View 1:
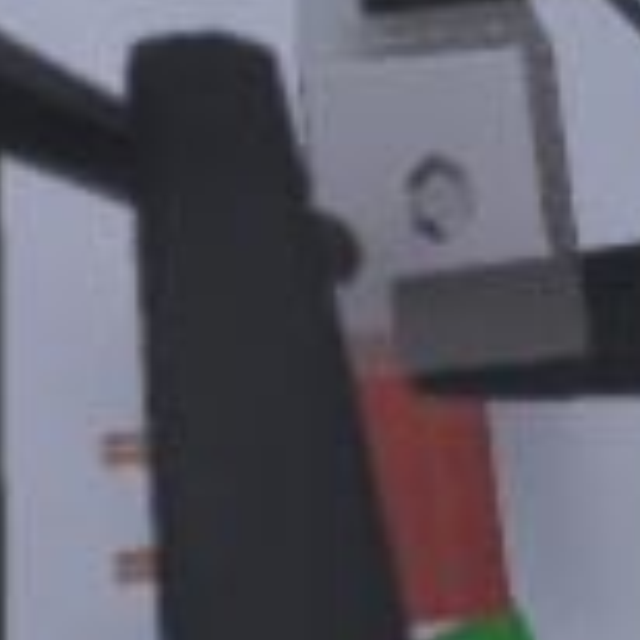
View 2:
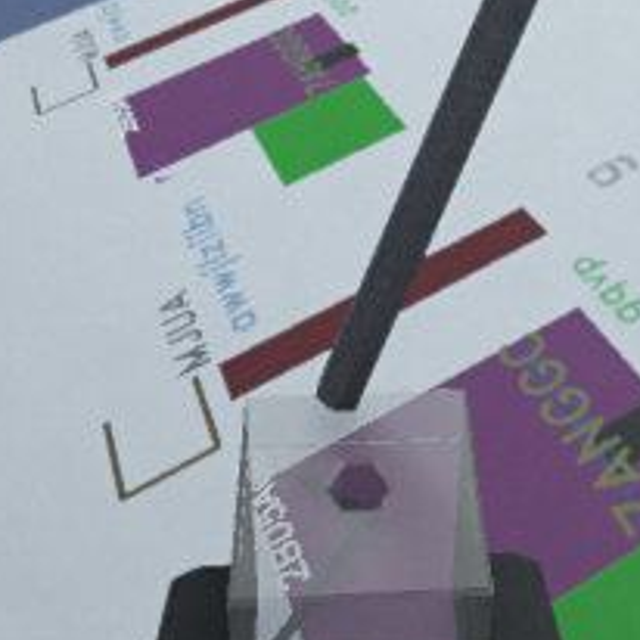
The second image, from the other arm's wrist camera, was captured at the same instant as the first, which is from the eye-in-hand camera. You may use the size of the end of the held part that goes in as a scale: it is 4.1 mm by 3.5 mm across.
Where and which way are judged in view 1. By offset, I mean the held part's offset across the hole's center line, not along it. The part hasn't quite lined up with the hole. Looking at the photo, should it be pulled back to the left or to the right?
It should be pulled back to the right.
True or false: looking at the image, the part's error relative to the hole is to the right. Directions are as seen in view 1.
False
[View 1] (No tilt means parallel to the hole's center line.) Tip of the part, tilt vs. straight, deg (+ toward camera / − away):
-22°
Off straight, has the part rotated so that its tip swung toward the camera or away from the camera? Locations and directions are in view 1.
Away from the camera
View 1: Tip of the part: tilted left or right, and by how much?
Right by 8°
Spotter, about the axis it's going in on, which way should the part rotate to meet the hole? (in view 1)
Clockwise
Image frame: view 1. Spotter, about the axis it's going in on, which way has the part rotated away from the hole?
Counterclockwise
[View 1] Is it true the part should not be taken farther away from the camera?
Yes
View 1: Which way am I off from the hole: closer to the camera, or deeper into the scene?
Deeper into the scene.
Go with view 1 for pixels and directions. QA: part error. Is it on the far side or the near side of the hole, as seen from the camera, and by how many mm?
Far side, 1.3 mm
